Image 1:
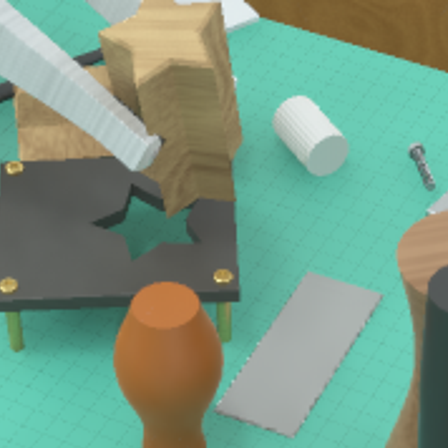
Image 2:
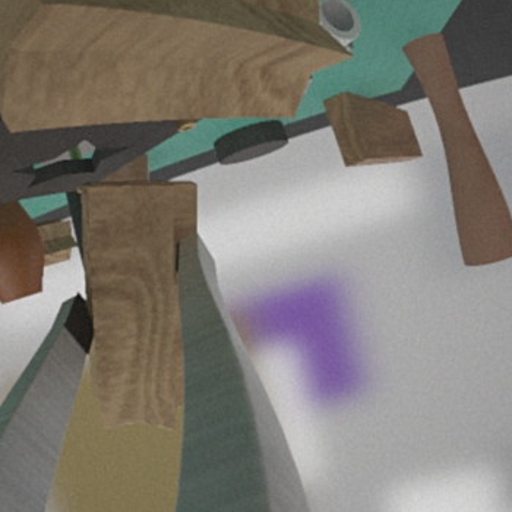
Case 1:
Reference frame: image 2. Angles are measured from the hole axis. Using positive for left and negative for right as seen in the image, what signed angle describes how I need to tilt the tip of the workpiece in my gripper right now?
15°
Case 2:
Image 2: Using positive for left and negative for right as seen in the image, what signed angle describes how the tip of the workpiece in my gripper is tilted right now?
-15°
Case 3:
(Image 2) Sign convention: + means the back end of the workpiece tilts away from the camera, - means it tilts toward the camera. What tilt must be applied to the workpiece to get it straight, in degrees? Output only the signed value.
-13
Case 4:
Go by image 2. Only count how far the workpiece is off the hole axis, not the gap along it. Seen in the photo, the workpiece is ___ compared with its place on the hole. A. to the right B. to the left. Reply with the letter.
A
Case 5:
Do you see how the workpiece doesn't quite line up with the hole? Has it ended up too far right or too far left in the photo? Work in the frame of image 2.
It's ended up too far right.
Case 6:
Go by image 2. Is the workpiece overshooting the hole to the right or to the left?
right
